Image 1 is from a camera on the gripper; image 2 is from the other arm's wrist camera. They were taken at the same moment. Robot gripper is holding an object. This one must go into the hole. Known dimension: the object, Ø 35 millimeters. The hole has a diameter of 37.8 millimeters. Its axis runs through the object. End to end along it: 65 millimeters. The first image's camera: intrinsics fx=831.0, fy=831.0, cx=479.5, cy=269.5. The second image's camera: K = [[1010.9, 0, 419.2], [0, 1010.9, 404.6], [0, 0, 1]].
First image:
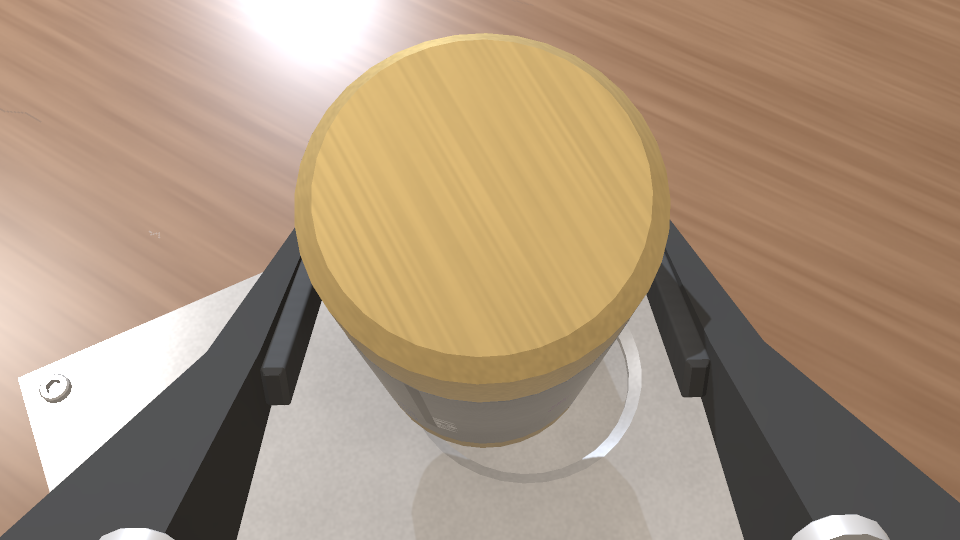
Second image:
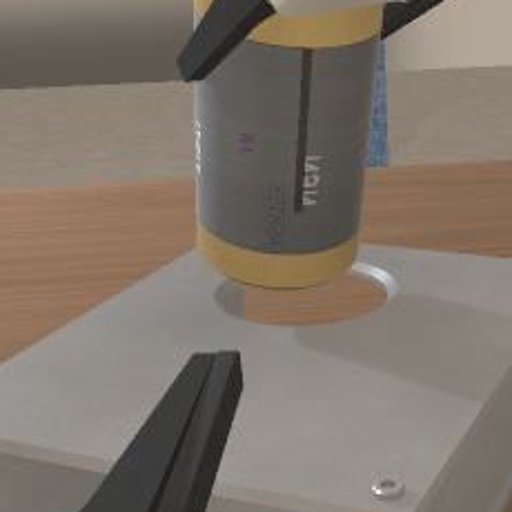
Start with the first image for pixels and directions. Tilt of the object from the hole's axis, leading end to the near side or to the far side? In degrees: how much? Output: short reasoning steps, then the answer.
If it were straight, the object would be seen about 26° from end-on
It's seen about 12° from end-on
Its upper end leans 26 - 12 = 14° to the near side, so its leading end points to the far side
Final answer: 14 deg to the far side

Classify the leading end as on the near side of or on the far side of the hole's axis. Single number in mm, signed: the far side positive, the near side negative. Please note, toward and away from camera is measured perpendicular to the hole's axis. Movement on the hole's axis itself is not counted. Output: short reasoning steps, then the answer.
The first image: leading end at [484, 341], hole at [523, 366]
The second image: leading end at [278, 251], hole at [306, 289]
Let g be the gap along the axis, d the offset away from the first image's camera, and s the offset to the right in the first image
s ≈ -6.9 mm
In the first image it looks 3.3 mm out along the axis: 0.42 g + 0.91 d + 0.05 s = 3.3
In the second image it looks 8.7 mm out along the axis: 0.93 g + 0.31 d + 0.18 s = 8.7
Solving: g = 11.1 mm, d = -1.1 mm
Final answer: -1.1

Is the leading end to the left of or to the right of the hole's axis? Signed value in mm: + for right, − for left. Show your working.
Leading end at [484, 341], hole at [523, 366]
Gap along the axis ≈ 10.9 mm
Pushed straight in, it lands at [484, 368]
Its miss has a component of 38.9 px left
Scale that way ≈ 5.65 px/mm
Offset = 38.9 / 5.65 = 6.9 mm
Final answer: -6.9
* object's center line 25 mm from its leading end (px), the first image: [483, 302]
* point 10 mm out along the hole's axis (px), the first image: [526, 341]
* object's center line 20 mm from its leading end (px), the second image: [281, 168]
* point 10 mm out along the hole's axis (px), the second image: [302, 247]
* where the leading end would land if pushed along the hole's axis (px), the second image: [282, 297]
